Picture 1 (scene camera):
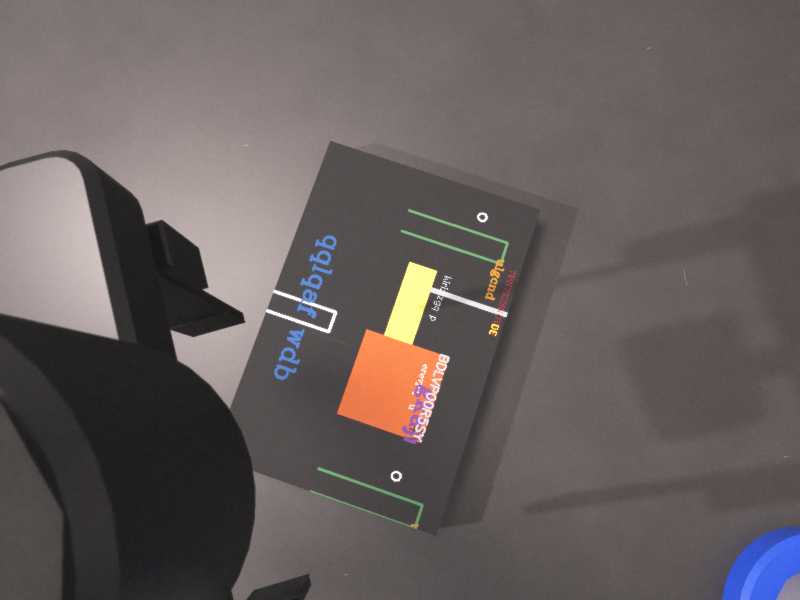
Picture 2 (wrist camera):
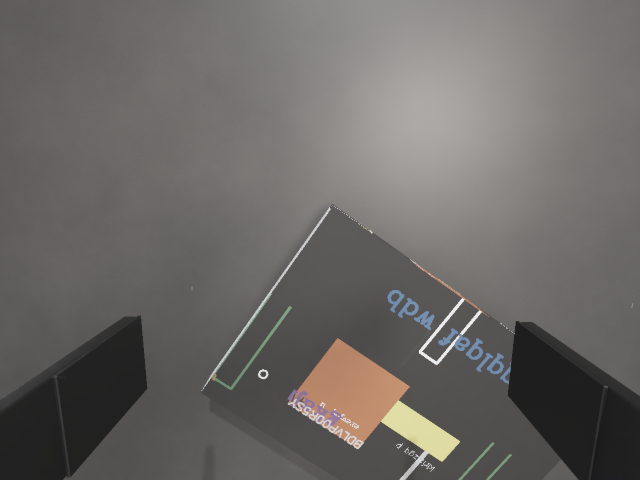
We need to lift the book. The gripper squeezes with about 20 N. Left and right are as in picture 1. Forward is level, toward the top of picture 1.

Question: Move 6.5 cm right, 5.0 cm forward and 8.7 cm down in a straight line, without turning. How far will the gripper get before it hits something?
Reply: About 10.6 cm
